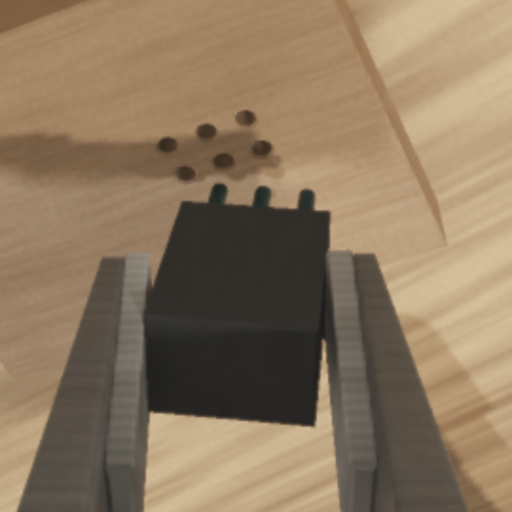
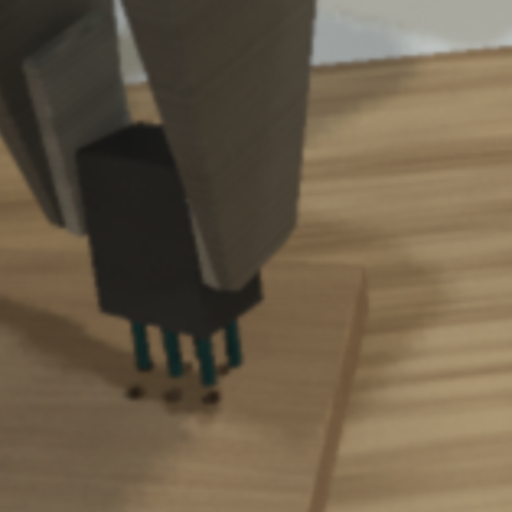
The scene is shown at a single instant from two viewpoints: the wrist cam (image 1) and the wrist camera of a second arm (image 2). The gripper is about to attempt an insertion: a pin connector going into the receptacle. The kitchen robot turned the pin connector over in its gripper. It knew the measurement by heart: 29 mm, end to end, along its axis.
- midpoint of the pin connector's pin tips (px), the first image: (263, 212)
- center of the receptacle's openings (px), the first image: (215, 148)
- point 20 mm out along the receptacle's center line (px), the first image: (213, 273)
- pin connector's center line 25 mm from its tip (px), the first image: (235, 347)
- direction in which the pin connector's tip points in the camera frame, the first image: [0.12, -0.35, 0.93]
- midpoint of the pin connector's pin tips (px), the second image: (189, 364)
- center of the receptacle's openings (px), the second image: (178, 380)
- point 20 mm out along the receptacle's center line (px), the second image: (152, 262)
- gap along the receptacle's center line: 7.9 mm
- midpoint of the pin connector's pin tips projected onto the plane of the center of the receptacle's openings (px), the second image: (199, 409)
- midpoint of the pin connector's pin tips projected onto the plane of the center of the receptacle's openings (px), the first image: (261, 166)
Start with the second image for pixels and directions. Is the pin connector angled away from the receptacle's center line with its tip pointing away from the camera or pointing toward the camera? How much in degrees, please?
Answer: toward, 15 degrees
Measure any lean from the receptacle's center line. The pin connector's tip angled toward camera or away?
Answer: toward
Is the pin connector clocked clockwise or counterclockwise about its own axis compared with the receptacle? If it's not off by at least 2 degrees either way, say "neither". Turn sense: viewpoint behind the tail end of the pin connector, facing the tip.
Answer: clockwise
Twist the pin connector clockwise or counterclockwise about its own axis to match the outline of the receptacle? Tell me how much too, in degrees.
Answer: counterclockwise, 23 degrees
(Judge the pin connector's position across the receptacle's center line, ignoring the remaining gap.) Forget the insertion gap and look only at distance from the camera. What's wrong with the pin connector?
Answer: Too close to the camera.
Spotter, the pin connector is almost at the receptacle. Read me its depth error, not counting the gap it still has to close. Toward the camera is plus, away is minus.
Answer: +6.1 mm
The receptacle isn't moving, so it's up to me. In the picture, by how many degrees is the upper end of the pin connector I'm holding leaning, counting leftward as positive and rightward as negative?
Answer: -4°
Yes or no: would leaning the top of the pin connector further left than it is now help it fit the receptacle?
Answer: yes
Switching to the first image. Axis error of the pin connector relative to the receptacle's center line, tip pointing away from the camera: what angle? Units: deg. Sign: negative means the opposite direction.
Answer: +13
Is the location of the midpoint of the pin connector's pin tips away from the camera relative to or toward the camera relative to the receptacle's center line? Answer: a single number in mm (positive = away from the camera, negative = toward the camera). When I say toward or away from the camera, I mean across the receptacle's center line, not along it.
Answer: +3.0
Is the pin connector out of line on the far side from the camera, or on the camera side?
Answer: On the far side from the camera, 3.0 mm.
